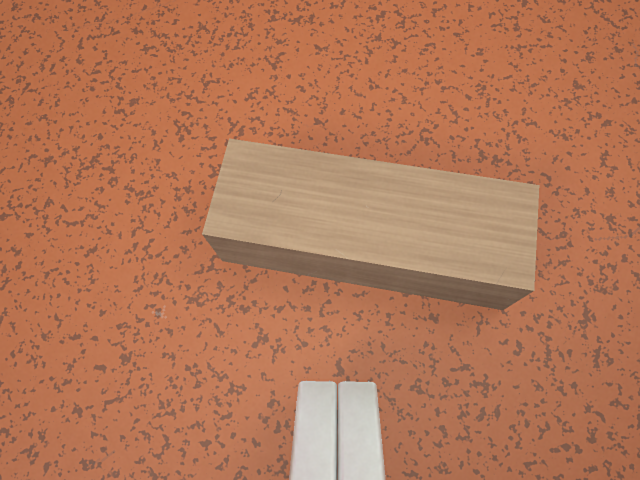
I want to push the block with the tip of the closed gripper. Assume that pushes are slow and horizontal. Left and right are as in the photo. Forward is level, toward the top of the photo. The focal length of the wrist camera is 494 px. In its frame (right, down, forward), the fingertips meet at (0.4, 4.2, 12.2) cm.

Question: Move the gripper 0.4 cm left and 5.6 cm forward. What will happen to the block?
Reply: It slides, and turns clockwise by about 30° (seen from above).

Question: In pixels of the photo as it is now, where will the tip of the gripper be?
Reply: (320, 202)

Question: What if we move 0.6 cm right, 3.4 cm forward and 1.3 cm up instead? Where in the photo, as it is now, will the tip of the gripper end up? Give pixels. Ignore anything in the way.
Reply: (359, 262)
